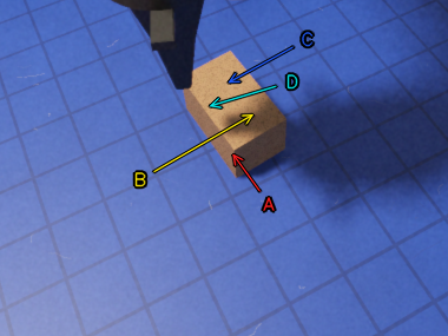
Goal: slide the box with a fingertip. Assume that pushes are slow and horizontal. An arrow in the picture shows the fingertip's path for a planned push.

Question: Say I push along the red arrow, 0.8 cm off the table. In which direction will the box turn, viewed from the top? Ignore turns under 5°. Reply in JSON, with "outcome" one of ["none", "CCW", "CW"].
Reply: {"outcome": "CW"}
